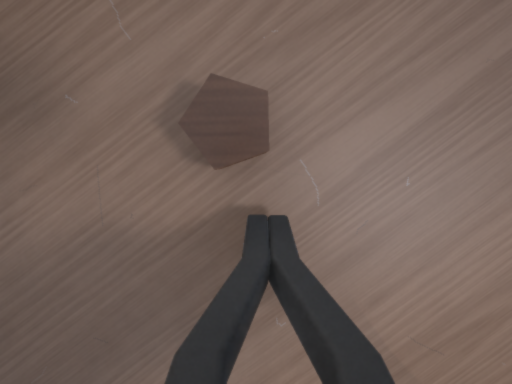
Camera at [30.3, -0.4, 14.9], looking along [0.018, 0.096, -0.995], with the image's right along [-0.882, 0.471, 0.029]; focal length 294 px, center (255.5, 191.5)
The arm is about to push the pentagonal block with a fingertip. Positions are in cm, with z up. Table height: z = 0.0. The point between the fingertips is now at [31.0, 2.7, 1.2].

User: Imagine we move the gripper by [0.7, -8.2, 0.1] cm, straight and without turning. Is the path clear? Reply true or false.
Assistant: false

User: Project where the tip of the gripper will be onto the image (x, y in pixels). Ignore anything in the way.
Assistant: [167, 77]

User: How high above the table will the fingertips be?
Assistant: 1.4 cm
